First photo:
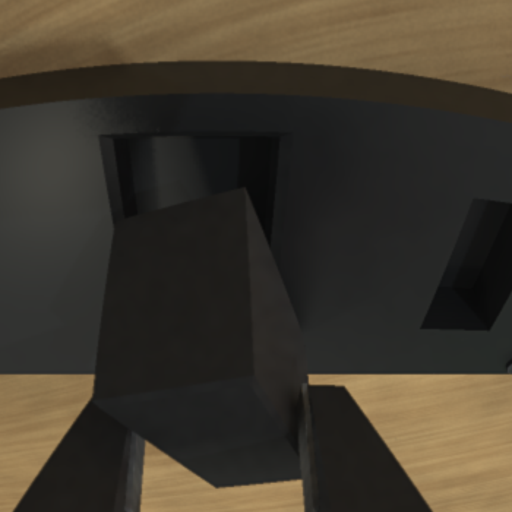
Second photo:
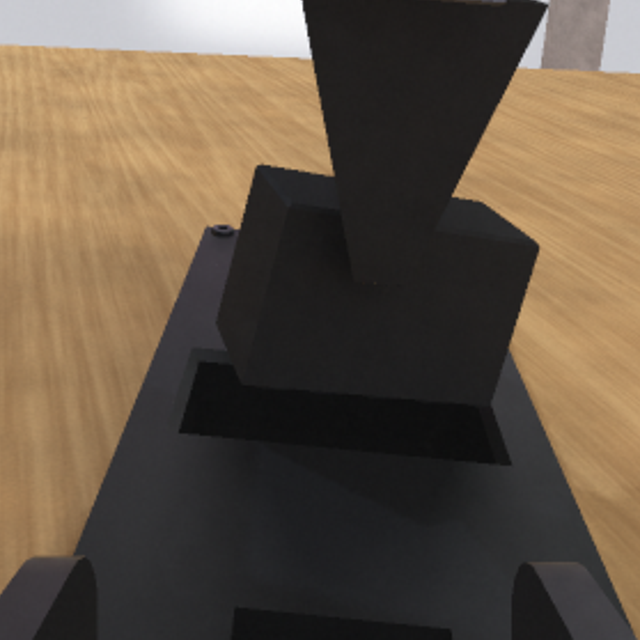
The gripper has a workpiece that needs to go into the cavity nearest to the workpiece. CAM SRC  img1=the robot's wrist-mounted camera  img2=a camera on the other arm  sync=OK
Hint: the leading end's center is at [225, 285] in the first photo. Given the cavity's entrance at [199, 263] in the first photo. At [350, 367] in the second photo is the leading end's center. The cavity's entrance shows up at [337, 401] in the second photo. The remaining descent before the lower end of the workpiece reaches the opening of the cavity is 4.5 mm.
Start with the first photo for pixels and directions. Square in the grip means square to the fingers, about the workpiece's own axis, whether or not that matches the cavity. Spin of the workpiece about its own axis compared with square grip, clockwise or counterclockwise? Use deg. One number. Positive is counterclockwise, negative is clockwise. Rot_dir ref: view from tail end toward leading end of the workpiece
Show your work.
Across its leading end, its midline runs from [176, 296] to [277, 275]
Square in the fingers, that would run from [172, 286] to [278, 285]
So it's rolled about 18° counterclockwise
Answer: +18
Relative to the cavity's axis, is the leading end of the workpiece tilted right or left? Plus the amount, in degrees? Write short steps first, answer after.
Leading end at [225, 285]
30 mm back along its center line: [227, 423]
If it were straight, that would be at [225, 410]
The difference has a component of 2.9 px right
At about 5.75 px/mm, that's 2.9 / 5.75 = 0.5 mm
Its tail end leans asin(0.5 / 30) = 1° that way, so its leading end points left
Answer: 1 degree left
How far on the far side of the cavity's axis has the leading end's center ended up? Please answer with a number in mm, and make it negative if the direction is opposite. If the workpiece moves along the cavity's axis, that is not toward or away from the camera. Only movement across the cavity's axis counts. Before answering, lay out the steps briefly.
The first photo: leading end at [225, 285], cavity at [199, 263]
The second photo: leading end at [350, 367], cavity at [337, 401]
Let g be the gap along the axis, d the offset away from the first photo's camera, and s the offset to the right in the first photo
s ≈ 5.4 mm
In the first photo it looks 4.4 mm out along the axis: 0.67 g + 0.74 d - 0.03 s = 4.4
In the second photo it looks 1.9 mm across the axis (right is positive): 1.0 d - 0.04 s = 1.9
Solving: g = 4.5 mm, d = 2.1 mm
Answer: +2.1
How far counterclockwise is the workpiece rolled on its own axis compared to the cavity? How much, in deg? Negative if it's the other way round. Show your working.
Across its leading end, its midline runs from [176, 296] to [277, 275]
Matched to the cavity, that would run from [172, 286] to [278, 285]
So it's rolled about 19° counterclockwise
Answer: +19
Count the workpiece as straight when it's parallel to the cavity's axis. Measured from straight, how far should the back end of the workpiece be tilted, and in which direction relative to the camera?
9°, toward the camera
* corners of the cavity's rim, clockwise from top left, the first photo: [110, 144], [281, 142], [261, 349], [145, 349]
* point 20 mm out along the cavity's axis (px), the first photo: [196, 336]
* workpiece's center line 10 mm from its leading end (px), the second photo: [363, 321]
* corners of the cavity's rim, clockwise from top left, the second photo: [200, 352], [473, 379], [499, 458], [177, 426]
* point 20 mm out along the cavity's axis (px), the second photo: [347, 304]
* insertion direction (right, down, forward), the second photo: [-0.09, 0.98, 0.17]
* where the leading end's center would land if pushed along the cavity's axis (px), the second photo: [347, 388]
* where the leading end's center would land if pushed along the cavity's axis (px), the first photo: [225, 270]
